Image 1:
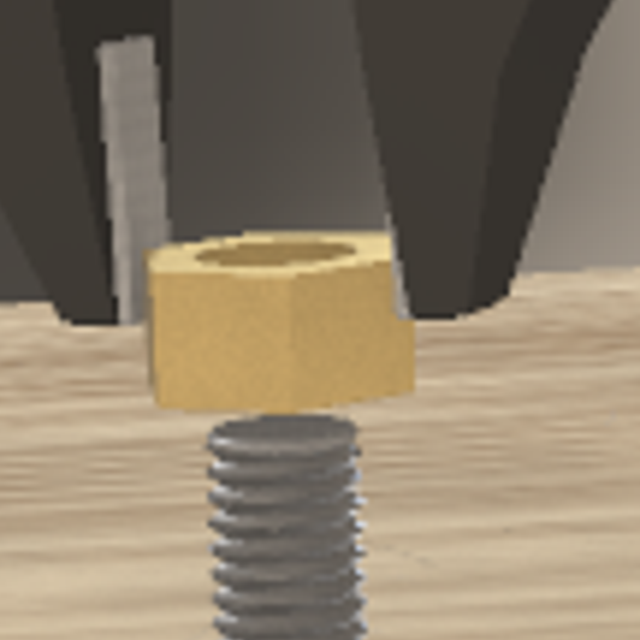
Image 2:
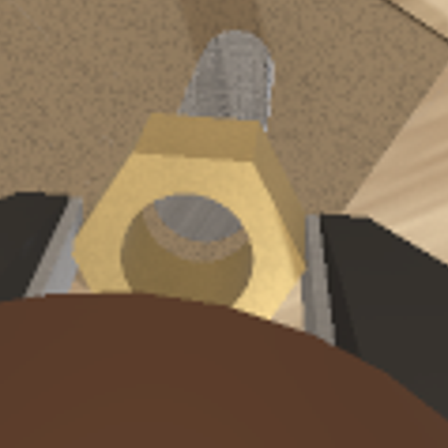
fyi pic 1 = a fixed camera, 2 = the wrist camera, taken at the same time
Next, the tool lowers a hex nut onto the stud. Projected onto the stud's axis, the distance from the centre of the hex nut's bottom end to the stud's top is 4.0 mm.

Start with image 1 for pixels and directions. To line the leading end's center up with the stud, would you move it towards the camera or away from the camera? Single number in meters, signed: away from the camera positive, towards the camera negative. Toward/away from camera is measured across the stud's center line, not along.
0.0000
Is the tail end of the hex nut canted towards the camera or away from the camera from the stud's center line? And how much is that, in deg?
0 deg
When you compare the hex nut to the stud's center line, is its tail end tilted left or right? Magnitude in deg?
0 deg
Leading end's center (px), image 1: (280, 388)
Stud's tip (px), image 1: (282, 427)
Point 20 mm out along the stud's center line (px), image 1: (274, 229)
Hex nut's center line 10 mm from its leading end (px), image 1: (276, 289)
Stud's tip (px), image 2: (203, 192)
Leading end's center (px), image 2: (200, 205)
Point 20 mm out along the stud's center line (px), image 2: (183, 269)
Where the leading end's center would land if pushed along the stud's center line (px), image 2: (203, 192)
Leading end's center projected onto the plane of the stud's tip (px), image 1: (282, 427)
